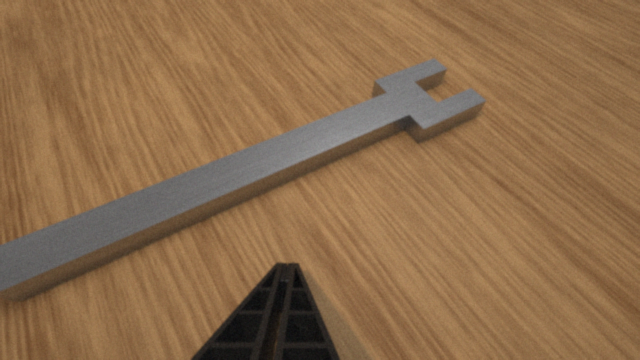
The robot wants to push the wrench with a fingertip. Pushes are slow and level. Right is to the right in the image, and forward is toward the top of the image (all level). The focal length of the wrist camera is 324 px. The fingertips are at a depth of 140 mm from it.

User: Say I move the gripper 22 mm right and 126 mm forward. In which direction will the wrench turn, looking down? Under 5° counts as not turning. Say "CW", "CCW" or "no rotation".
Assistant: CCW

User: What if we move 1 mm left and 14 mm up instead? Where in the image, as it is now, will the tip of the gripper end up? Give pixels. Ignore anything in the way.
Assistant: (284, 266)

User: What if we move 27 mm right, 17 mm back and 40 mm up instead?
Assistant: (367, 290)

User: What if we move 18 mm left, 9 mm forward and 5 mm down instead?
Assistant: (249, 260)
